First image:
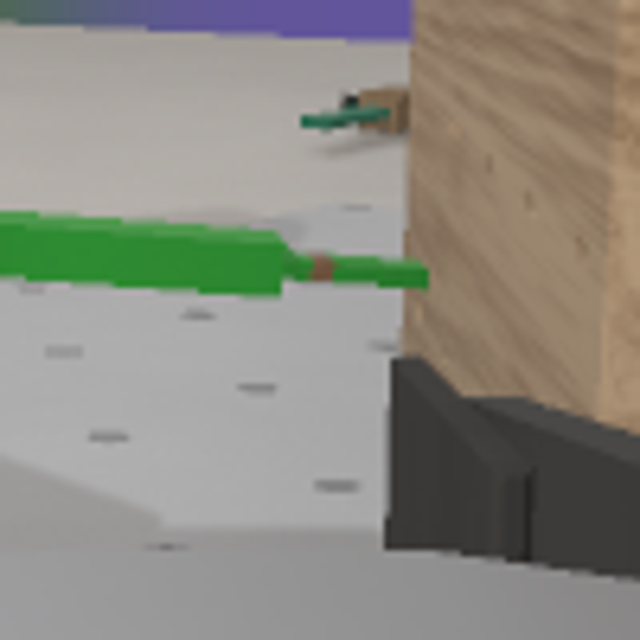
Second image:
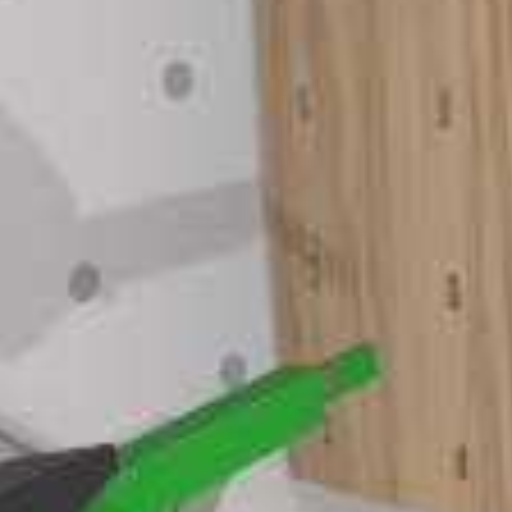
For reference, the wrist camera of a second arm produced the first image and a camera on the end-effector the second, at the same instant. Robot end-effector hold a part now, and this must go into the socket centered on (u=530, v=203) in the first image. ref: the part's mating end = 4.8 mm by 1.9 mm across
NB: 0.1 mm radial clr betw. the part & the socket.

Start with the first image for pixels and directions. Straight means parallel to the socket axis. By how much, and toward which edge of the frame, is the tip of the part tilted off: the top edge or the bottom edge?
4° toward the bottom edge

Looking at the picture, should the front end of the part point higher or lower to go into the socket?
higher

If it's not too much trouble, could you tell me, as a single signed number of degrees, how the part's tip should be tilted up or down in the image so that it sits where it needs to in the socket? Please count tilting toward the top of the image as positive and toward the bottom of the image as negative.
+4°

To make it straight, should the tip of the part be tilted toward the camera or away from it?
The tip should be tilted 4° toward the camera.

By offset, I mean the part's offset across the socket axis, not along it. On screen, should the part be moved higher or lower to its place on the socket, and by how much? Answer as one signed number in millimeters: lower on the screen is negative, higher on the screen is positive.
+6.9 mm

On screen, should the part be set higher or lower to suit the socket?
higher

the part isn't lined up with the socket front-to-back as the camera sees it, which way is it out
forward, toward the camera

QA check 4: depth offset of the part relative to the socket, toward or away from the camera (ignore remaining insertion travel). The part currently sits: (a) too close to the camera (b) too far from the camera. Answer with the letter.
a

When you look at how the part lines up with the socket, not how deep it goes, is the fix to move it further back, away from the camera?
Yes
